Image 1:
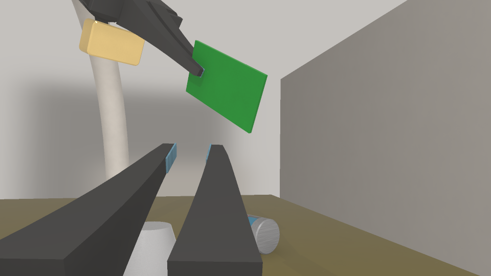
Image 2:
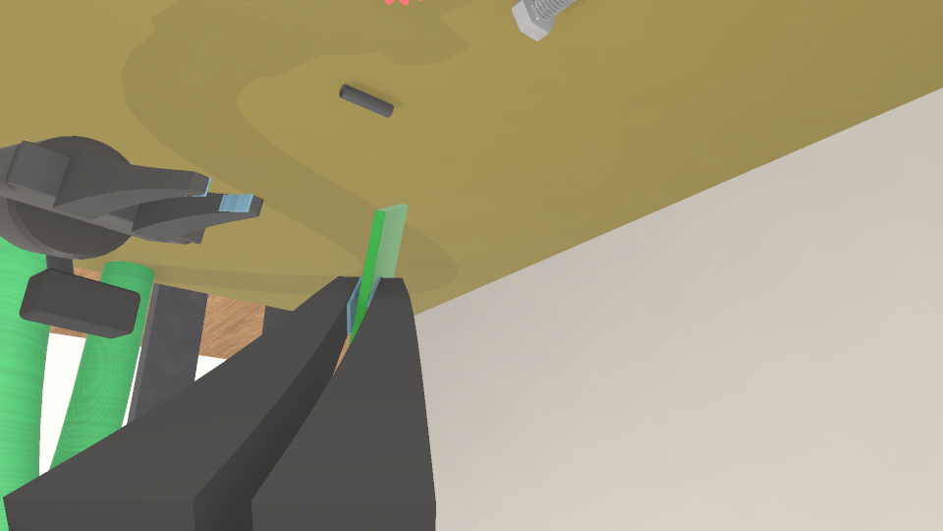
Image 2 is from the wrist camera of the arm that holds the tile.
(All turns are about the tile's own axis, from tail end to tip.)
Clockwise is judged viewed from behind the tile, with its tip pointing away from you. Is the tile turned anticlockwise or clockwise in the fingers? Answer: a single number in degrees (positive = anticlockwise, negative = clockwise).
-10
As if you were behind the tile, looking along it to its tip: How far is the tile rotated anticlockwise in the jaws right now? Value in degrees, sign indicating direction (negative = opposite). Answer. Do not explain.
-10
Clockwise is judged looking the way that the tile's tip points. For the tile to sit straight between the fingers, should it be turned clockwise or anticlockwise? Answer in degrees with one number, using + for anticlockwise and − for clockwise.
10
